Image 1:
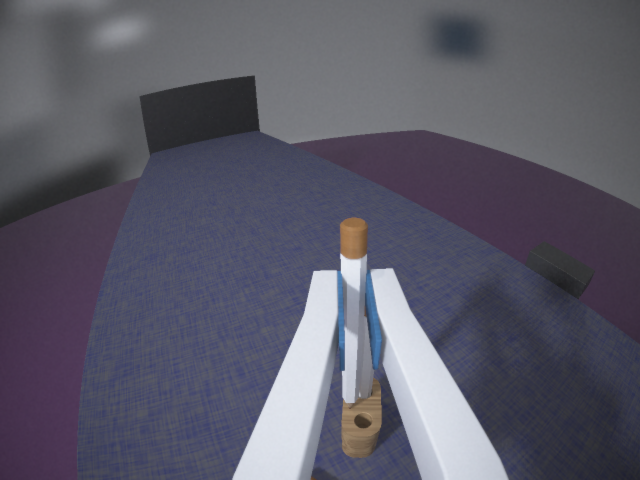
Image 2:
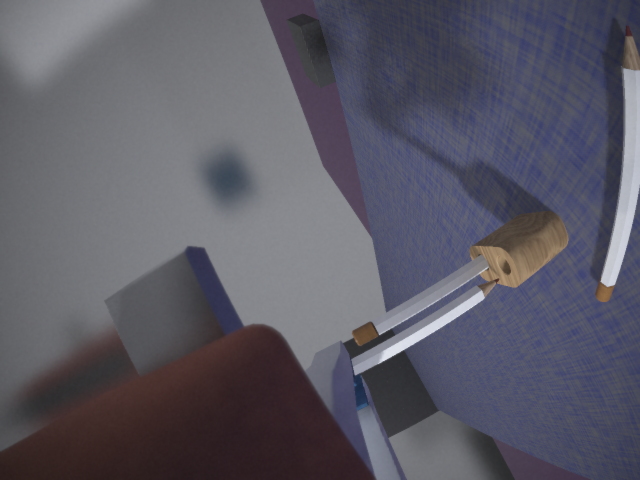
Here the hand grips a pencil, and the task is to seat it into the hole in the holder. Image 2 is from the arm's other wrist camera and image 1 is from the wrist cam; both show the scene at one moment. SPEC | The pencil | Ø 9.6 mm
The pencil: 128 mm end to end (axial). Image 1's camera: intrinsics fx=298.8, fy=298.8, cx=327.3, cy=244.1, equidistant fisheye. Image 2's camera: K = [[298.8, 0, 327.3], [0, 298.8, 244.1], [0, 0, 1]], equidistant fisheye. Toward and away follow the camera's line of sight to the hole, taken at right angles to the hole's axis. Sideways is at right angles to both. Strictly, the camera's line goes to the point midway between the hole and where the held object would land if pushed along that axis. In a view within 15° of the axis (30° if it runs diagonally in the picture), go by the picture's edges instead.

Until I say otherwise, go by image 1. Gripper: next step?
Move the pencil 8.9 mm to the right and 7.6 mm nearer to the camera. Then guide it straight in.

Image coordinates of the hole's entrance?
(363, 420)

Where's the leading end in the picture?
(350, 408)

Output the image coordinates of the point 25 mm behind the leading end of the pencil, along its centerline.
(350, 388)

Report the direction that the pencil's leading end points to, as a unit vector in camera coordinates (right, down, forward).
[0.04, 0.86, 0.51]

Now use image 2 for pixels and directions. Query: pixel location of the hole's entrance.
(503, 265)

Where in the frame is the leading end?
(499, 278)

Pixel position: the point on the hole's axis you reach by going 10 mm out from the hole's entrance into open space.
(489, 275)

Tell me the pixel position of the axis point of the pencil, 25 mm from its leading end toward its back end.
(464, 302)

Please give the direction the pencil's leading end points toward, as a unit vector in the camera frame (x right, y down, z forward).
[0.88, -0.47, 0.02]

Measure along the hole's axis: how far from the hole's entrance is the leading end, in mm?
1.2 mm

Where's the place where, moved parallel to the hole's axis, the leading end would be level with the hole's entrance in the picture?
(500, 277)

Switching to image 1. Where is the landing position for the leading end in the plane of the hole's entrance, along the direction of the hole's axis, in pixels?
(350, 409)
